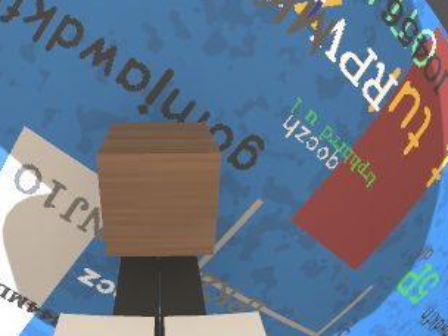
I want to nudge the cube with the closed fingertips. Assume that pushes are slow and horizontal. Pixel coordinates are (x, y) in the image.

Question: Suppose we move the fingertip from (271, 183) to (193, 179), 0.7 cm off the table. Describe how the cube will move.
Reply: It slides along with almost no turn.
